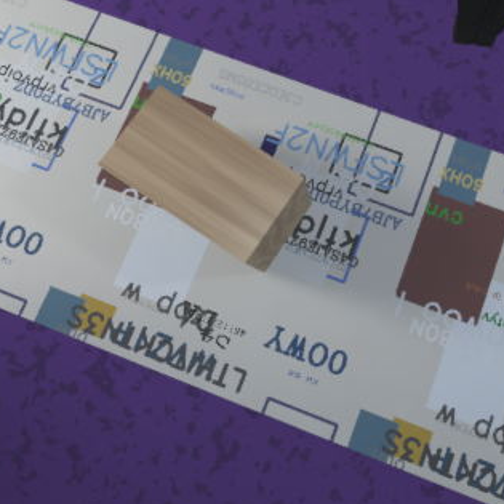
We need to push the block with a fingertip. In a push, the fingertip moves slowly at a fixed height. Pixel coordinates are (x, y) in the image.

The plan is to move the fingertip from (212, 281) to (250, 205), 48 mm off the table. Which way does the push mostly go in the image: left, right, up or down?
up

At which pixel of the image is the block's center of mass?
(215, 185)

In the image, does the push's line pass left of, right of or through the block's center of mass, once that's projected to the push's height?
Right of it

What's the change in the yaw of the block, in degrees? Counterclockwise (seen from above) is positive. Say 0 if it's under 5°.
31
